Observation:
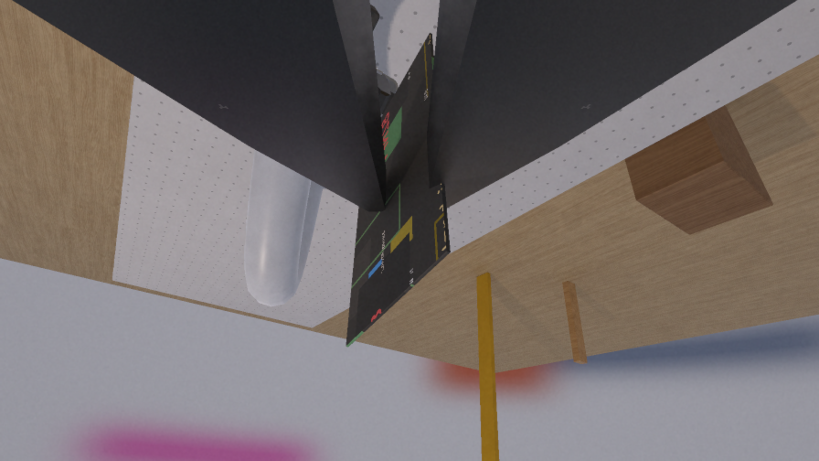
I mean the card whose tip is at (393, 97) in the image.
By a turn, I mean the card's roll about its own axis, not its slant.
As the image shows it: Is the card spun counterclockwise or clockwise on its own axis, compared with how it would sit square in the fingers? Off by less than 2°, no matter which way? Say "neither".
Clockwise
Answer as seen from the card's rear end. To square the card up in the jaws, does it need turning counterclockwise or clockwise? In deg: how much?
Counterclockwise, 28°
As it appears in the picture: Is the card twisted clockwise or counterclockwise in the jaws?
Clockwise
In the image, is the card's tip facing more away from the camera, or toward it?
Away
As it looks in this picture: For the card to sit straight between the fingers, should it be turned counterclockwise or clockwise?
Counterclockwise
